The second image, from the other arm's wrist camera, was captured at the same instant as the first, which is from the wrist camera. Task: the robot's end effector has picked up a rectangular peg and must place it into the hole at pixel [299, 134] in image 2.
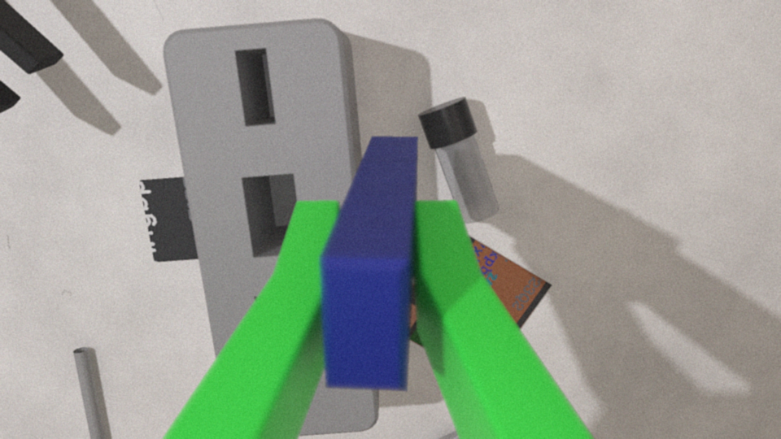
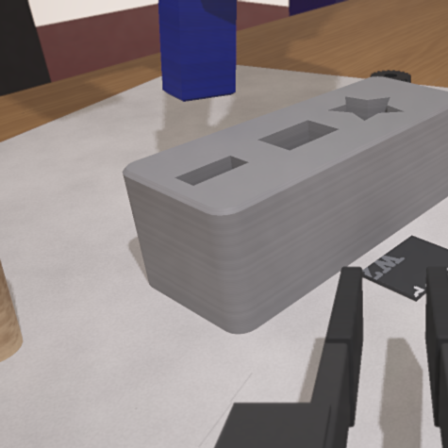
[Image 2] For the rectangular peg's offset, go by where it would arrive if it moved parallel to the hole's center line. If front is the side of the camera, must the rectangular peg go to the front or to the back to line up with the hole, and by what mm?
To the front, 21.6 mm.

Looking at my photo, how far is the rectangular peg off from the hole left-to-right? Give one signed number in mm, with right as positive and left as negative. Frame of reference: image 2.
-33.0 mm

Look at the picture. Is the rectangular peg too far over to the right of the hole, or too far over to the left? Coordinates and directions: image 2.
left

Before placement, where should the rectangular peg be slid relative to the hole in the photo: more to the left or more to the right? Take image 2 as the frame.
It should be slid more to the right.

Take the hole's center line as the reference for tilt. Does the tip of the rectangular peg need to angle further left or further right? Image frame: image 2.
Further right

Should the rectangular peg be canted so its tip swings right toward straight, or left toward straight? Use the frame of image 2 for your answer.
Right
